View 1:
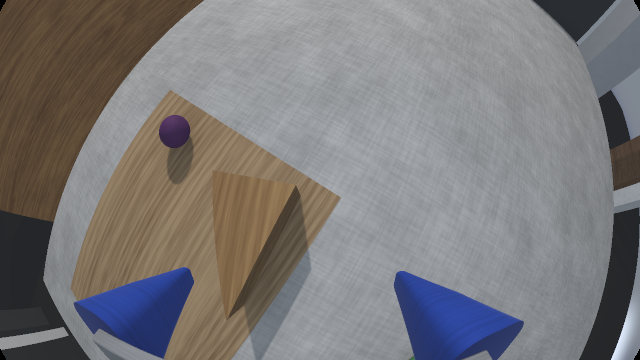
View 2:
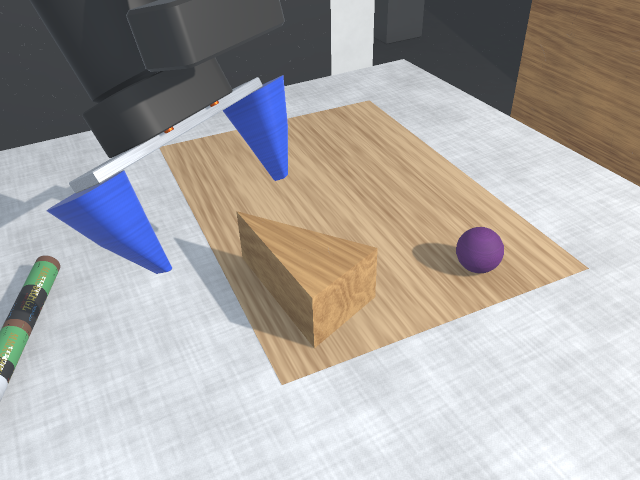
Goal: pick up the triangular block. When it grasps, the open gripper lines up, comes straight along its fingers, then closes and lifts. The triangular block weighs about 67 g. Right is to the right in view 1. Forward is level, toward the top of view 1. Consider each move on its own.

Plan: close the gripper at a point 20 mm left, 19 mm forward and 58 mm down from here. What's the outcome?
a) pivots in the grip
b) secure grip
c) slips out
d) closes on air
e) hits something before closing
b

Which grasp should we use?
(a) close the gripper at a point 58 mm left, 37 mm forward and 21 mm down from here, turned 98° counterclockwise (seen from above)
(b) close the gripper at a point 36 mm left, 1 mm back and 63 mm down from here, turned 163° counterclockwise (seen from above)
(b)

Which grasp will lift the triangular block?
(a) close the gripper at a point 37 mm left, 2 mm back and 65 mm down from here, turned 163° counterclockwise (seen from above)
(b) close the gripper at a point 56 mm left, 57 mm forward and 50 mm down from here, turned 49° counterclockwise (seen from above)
(a)

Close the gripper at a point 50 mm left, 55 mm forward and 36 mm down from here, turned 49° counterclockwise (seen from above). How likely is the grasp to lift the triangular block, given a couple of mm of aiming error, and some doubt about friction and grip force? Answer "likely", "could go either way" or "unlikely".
unlikely

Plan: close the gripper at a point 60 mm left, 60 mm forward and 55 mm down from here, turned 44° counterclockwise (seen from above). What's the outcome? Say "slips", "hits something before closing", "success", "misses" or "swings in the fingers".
slips

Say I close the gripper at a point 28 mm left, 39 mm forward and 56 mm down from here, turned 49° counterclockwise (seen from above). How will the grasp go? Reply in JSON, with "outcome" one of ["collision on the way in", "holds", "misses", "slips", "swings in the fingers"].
{"outcome": "collision on the way in"}

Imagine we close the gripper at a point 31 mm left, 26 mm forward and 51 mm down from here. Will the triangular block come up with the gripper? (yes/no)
yes

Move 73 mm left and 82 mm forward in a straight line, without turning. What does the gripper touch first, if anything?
Nothing

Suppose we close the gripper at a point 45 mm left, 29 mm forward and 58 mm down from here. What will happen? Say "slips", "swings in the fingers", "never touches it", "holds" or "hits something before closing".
holds
